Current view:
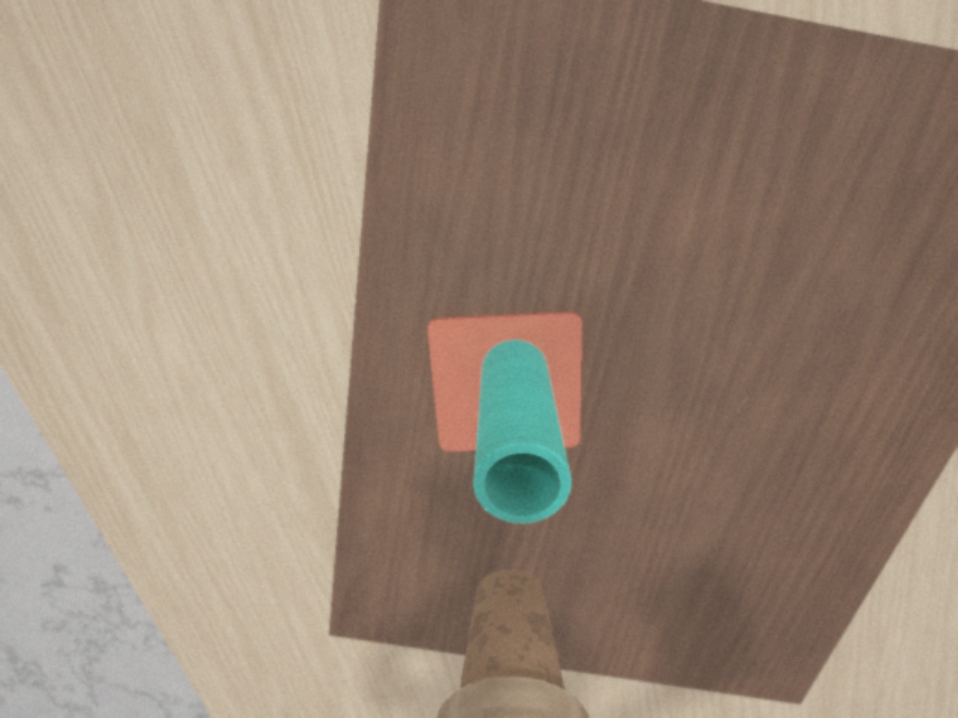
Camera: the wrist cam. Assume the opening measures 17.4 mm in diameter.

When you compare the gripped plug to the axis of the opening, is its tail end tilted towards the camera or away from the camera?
Away
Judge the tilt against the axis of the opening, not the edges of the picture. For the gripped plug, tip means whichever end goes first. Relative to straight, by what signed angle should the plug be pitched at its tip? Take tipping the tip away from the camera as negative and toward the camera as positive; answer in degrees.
-2°
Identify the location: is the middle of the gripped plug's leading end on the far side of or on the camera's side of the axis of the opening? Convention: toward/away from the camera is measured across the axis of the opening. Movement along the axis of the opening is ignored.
Far side
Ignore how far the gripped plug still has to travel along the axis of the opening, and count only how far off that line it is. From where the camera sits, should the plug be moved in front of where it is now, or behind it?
in front
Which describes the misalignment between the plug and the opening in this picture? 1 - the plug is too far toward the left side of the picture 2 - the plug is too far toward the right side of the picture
1
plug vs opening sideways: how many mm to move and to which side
4 mm, right
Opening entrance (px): (522, 485)
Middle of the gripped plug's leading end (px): (509, 594)
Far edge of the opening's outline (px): (523, 515)
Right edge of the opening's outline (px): (560, 484)
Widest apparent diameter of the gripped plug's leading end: 67 px
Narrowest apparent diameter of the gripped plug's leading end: 48 px
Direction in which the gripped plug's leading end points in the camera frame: [0.03, -0.43, 0.90]
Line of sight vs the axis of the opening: 36 degrees
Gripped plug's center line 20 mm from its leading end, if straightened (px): (512, 695)
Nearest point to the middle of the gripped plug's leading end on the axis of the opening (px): (527, 567)
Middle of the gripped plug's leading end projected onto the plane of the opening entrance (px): (507, 508)
